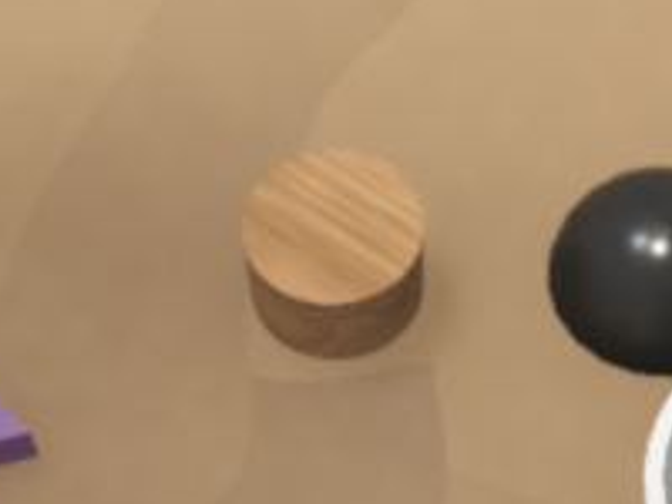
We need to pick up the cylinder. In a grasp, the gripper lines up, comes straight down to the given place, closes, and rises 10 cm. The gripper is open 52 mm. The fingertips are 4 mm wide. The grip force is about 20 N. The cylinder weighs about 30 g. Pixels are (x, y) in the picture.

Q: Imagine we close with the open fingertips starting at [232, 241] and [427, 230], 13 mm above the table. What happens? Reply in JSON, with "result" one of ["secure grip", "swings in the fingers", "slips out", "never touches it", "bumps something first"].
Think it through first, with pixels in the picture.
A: Way in: clear.
The fingers overlap it by 16 mm from their tips.
Width at the pads: 45 mm
Once gripped, the pads press on it about 15° from head-on.
Weight: about 30 g
Center of mass: [335, 255], 7 mm horizontally from the middle of where it's gripped
The pads can hold that.
Answer: {"result": "secure grip"}
